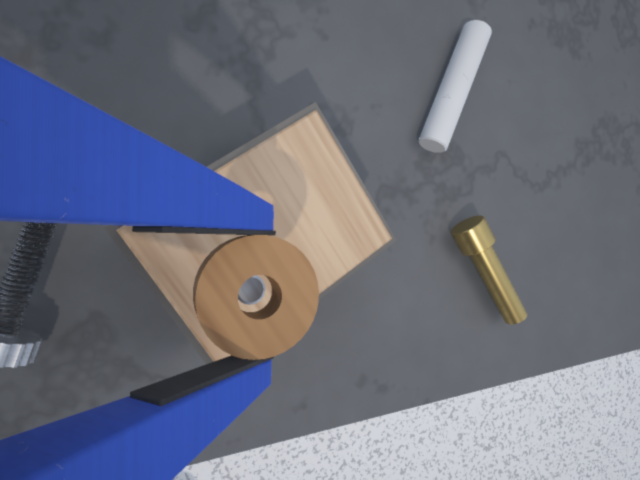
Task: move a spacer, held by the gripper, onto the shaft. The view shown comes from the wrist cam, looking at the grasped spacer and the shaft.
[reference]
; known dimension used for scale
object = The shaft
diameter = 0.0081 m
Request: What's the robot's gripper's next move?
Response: Shift the spacer 1 mm right. Then push it straight on.
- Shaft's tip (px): [250, 289]
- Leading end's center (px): [251, 291]
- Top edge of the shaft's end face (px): [250, 277]
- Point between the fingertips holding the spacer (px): [261, 293]
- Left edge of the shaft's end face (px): [238, 290]
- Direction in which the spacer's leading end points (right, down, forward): [-0.35, -0.01, 0.94]

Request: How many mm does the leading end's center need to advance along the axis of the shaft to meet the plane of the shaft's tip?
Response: Can't tell exactly when looking along the axis: roughly 3 to 16 mm. A look from the side would help.
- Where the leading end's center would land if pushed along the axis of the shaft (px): [247, 289]
